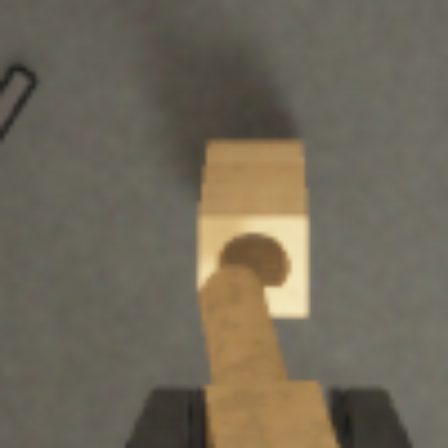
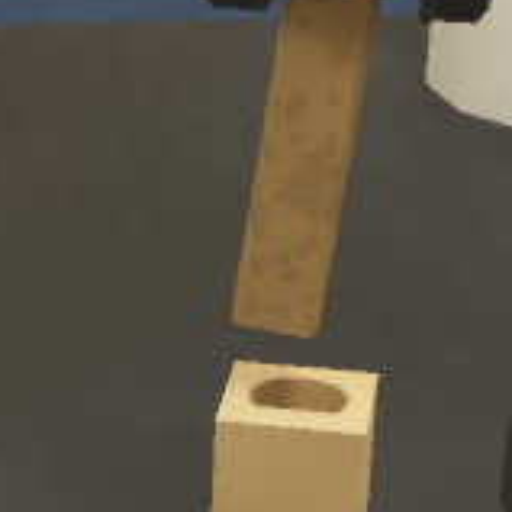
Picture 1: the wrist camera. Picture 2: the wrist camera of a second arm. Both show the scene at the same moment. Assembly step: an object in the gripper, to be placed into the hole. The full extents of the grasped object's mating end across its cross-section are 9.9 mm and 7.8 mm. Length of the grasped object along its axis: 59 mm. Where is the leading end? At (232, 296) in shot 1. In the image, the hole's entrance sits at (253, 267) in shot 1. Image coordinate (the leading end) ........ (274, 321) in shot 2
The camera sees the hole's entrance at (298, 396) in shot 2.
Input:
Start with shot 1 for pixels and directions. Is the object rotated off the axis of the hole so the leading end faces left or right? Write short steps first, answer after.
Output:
Leading end at (232, 296)
30 mm back along its center line: (252, 388)
If it were straight, that would be at (226, 388)
The difference has a component of 25.2 px right
At about 7.6 px/mm, that's 25.2 / 7.6 = 3.3 mm
Its rear end leans asin(3.3 / 30) = 6° that way, so its leading end points left
Answer: left
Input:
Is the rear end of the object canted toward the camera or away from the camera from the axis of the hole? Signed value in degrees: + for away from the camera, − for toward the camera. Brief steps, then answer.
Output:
If it were straight, the object would be seen about 24° from end-on
It's seen about 24° from end-on
Its rear end leans 24 - 24 = 0°
Answer: 0
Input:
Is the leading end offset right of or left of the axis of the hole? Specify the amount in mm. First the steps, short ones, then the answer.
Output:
Leading end at (232, 296), hole at (253, 267)
Gap along the axis ≈ 9.3 mm
Pushed straight in, it lands at (233, 272)
Its miss has a component of 19.6 px left
Scale that way ≈ 6.4 px/mm
Offset = 19.6 / 6.4 = 3.1 mm
Answer: left, 3.1 mm
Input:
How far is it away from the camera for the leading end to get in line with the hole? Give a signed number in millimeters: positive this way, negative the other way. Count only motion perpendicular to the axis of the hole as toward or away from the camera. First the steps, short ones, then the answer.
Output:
Shot 1: leading end at (232, 296), hole at (253, 267)
Shot 2: leading end at (274, 321), hole at (298, 396)
Let g be the gap along the axis, d the offset away from shot 1's camera, and s the offset to the right in shot 1
s ≈ -3.1 mm
In shot 1 it looks 4.5 mm out along the axis: 0.38 g + 0.92 d + 0.02 s = 4.5
In shot 2 it looks 8.2 mm out along the axis: 0.91 g - 0.41 d - 0.05 s = 8.2
Solving: g = 9.3 mm, d = 1.1 mm
Answer: -1.1
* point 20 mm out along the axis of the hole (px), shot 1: (252, 320)
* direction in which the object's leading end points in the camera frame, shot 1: [-0.11, -0.47, 0.88]
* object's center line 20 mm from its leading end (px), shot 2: (304, 154)
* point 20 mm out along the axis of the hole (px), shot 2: (309, 231)
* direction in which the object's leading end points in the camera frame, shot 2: [-0.11, 0.88, 0.46]
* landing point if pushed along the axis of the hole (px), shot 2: (270, 397)
